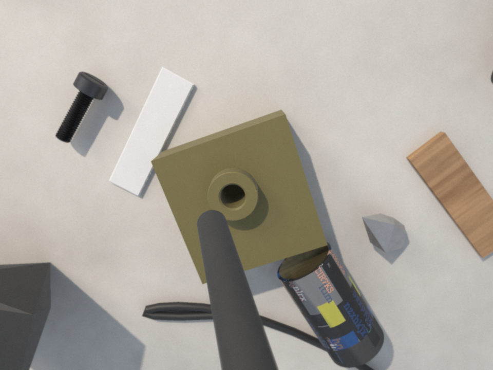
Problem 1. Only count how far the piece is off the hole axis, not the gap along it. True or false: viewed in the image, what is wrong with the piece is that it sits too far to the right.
False

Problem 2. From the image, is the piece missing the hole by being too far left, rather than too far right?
Yes

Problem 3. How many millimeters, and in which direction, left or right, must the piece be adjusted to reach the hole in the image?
6.2 mm, right

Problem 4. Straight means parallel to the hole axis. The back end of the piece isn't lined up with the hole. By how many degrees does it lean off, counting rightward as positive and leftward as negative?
+11.8°

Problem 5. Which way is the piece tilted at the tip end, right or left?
Left
